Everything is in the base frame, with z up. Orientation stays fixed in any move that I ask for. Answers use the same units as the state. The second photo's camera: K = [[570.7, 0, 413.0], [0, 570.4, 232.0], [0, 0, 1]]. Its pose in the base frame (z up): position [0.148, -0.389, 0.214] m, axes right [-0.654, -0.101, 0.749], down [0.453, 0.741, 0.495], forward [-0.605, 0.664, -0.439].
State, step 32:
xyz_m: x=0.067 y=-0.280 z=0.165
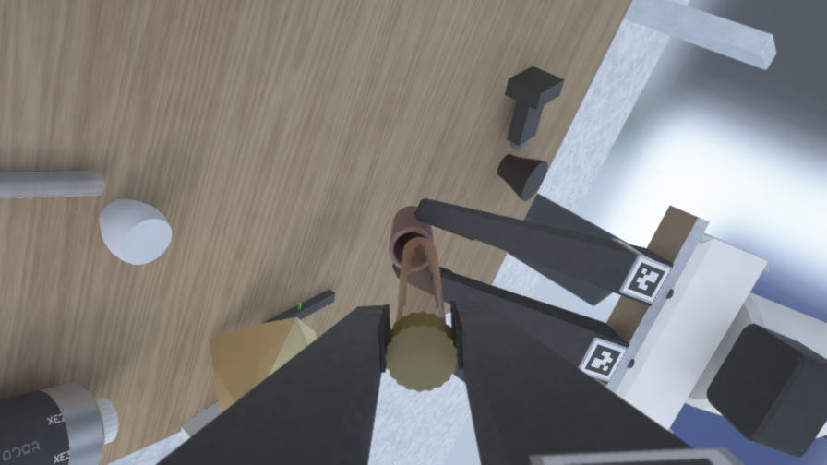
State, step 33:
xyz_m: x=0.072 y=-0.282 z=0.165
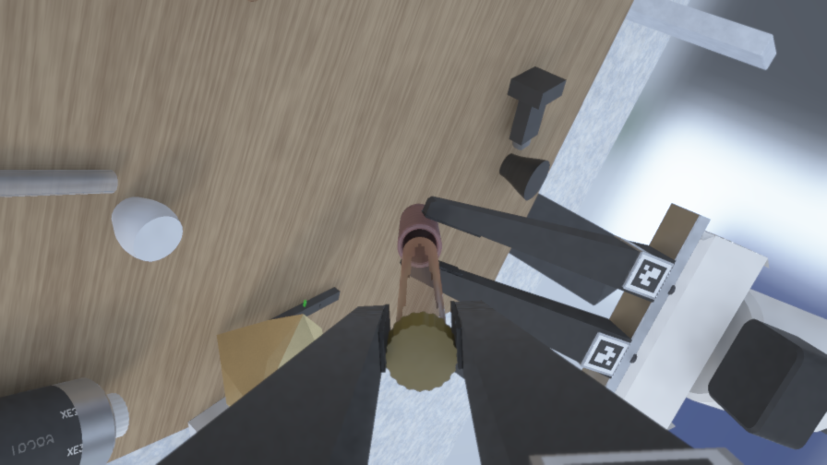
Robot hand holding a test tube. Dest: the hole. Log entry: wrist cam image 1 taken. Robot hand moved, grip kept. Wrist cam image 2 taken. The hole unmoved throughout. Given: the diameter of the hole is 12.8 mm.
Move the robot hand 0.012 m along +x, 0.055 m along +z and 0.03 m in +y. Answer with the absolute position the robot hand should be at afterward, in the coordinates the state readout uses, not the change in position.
x=0.084 y=-0.252 z=0.220
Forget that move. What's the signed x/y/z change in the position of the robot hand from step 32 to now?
x=0.005 y=-0.002 z=0.000
